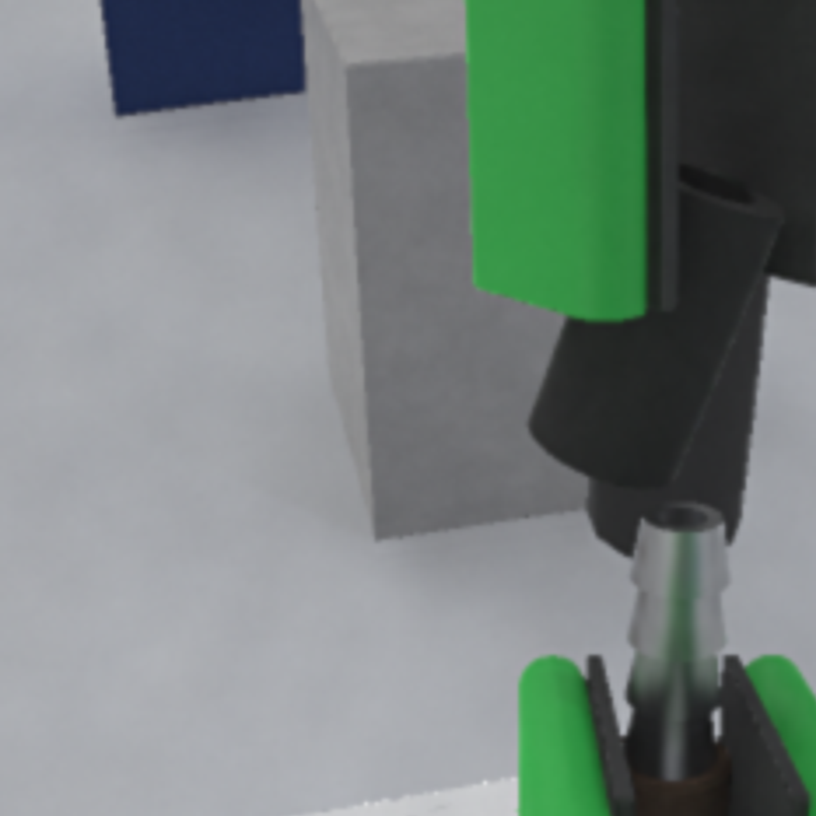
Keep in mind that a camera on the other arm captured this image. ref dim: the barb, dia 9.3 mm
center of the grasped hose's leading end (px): [601, 449]
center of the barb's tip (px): [683, 516]
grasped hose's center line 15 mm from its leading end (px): [656, 308]
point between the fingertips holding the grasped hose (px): [673, 279]
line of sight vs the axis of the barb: 68°
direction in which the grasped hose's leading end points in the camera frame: [-0.31, 0.82, 0.48]
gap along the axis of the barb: 3 mm
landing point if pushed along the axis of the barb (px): [601, 474]
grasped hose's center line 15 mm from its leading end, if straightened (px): [604, 296]
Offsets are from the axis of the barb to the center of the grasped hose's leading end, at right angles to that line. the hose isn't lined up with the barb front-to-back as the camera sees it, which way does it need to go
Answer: forward, toward the camera
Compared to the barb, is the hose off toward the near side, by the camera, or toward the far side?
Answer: Toward the far side, 10 mm.
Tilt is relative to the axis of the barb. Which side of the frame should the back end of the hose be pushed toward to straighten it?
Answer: Left
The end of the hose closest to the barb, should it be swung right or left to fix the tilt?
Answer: It should be swung right.
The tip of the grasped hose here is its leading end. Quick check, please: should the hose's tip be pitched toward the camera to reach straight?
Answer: Yes
